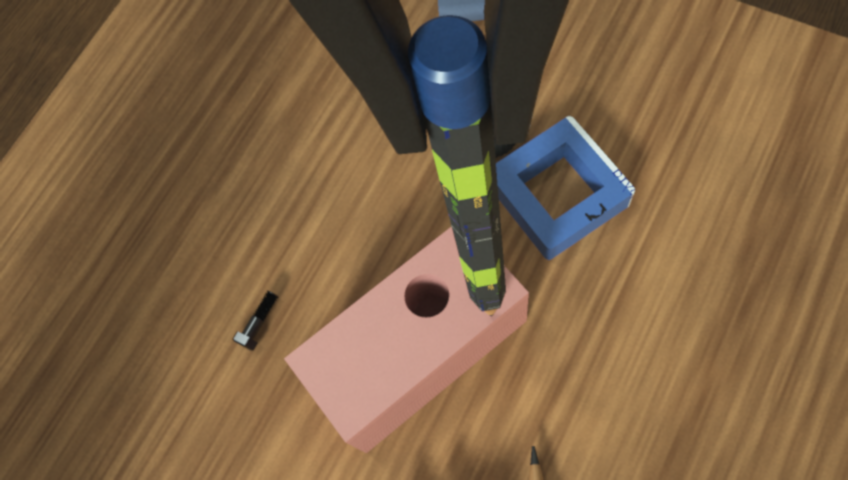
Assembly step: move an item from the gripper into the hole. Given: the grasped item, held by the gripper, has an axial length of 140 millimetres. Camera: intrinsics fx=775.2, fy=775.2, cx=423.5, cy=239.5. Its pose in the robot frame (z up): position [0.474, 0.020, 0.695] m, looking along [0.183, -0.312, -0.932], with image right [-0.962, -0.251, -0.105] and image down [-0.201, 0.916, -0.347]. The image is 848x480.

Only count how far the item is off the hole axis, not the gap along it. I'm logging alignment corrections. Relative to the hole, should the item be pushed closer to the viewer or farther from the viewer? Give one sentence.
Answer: It should be pushed farther from the viewer.
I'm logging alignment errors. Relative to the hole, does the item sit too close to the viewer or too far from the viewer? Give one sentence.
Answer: It sits too close to the viewer.
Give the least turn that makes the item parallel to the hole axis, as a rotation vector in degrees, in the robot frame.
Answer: [1, -1, 0]
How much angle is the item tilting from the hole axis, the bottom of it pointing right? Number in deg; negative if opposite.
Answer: 1
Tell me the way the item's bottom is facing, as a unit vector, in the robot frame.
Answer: [-0.01, -0.02, -1.00]
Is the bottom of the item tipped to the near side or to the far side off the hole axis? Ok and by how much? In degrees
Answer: far side, 1 degree
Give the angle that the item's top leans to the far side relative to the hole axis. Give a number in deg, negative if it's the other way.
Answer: -1
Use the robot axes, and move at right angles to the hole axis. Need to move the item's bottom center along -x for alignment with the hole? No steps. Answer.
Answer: no
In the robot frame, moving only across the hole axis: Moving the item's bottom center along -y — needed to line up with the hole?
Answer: yes
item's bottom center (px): (491, 314)
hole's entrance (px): (426, 295)
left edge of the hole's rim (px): (404, 300)
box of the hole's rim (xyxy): [404, 274, 449, 317]
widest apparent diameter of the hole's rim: 45 px
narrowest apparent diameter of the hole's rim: 43 px
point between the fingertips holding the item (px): (458, 114)
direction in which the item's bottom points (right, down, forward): [0.12, 0.33, 0.94]
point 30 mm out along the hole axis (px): (415, 263)
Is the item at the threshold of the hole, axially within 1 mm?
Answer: yes
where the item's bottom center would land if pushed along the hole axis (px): (491, 314)
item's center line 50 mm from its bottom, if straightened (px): (486, 259)
